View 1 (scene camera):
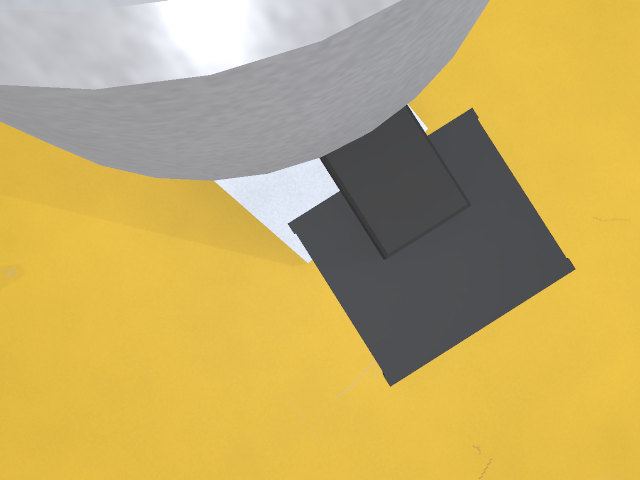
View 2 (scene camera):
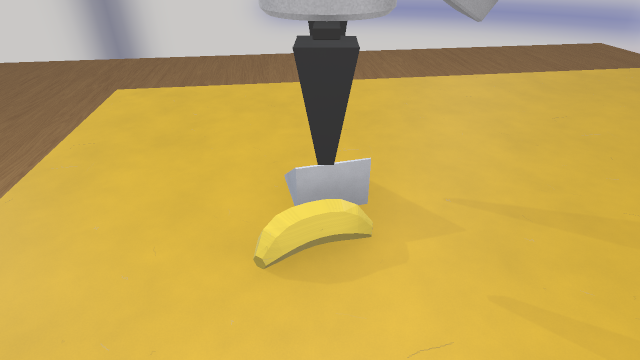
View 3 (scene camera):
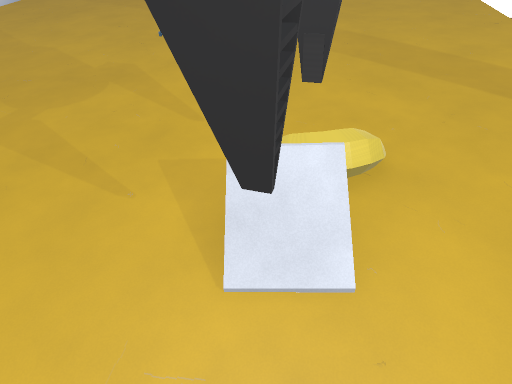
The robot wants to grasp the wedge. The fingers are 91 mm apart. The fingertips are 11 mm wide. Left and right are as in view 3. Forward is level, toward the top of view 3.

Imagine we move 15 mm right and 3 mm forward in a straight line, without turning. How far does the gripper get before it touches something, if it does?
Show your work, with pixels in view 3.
Path of the gripper's tip: [291, 122] to [324, 118]
Height above the table: 62 mm to 62 mm
Nothing is in the way.
Answer: All the way
